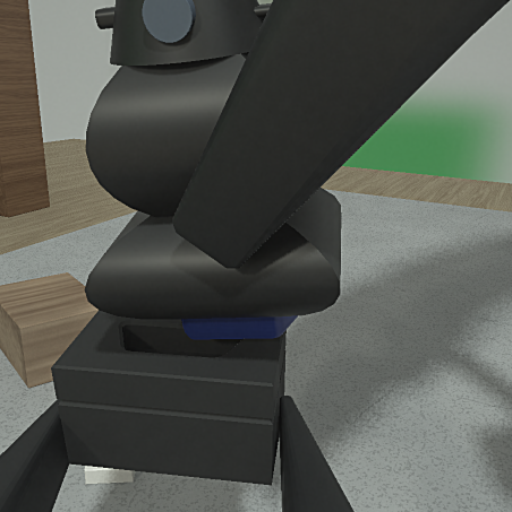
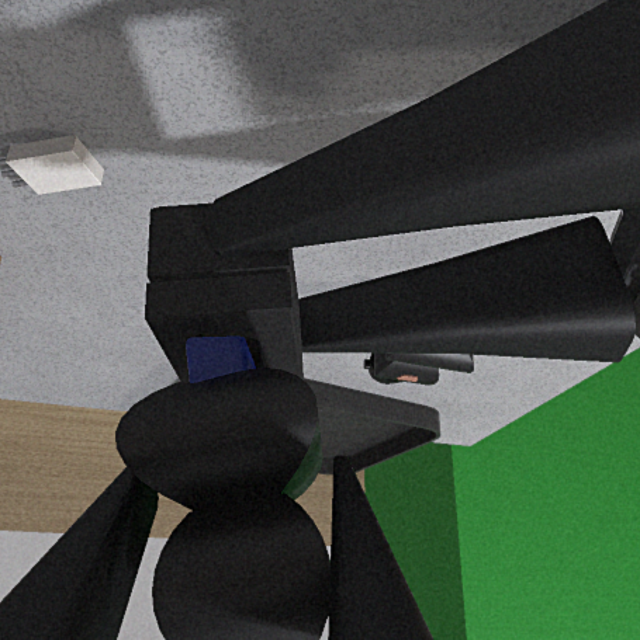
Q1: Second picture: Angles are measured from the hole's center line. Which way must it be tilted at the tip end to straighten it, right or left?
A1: right
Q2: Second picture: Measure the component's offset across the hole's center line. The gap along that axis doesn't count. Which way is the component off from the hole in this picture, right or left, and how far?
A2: Left, 2.0 mm
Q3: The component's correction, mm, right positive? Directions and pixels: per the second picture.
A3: 2.0 mm
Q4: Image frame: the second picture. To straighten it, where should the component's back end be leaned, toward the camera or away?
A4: It should be leaned toward the camera.
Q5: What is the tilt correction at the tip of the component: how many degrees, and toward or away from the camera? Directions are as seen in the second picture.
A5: 5° away from the camera
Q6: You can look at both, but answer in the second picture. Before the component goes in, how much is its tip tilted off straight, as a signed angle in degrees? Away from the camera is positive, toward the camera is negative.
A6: -5°
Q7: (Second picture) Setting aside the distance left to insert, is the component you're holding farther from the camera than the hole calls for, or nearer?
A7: Nearer
